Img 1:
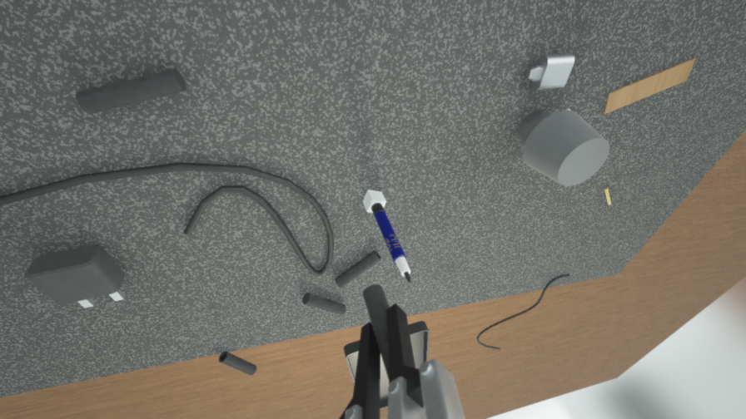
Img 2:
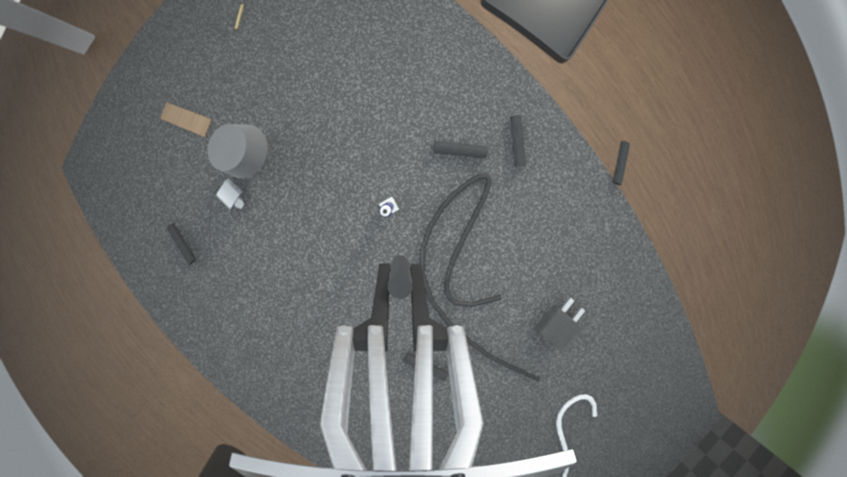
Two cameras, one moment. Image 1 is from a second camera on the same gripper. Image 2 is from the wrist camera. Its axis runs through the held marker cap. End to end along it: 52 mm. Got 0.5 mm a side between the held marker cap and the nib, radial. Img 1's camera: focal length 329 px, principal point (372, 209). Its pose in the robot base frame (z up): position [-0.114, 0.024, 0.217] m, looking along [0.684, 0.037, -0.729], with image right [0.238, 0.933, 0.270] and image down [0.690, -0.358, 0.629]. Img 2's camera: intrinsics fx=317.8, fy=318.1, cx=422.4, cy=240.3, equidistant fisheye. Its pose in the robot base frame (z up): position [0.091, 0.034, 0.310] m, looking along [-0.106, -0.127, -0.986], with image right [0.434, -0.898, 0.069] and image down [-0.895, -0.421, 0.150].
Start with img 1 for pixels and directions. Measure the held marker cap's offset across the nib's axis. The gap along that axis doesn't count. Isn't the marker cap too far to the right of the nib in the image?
No
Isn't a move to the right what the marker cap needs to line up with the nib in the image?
Yes
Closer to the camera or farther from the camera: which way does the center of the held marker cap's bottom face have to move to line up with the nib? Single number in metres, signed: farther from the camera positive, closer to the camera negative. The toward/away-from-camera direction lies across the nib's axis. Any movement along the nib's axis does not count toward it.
0.0257
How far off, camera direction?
25.7 mm too close to the camera.
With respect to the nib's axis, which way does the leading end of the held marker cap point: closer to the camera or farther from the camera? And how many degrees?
0.0°
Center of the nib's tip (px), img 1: (410, 282)
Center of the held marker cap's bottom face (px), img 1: (372, 291)
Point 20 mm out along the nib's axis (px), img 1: (421, 307)
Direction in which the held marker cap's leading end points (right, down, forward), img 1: [-0.27, -0.63, 0.73]
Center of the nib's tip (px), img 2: (384, 212)
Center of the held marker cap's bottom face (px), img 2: (400, 264)
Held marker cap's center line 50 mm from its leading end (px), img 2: (400, 286)
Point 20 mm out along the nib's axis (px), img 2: (382, 213)
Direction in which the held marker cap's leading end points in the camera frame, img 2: [-0.07, -0.15, 0.99]
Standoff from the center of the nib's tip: 0.0129 m
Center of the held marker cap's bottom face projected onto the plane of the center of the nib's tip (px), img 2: (400, 260)
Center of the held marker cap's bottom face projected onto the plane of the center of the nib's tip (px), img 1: (367, 273)
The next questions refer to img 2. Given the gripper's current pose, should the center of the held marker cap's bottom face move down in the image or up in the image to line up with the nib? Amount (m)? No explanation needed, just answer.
Up, 0.0333 m
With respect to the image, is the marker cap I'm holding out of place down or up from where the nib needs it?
down
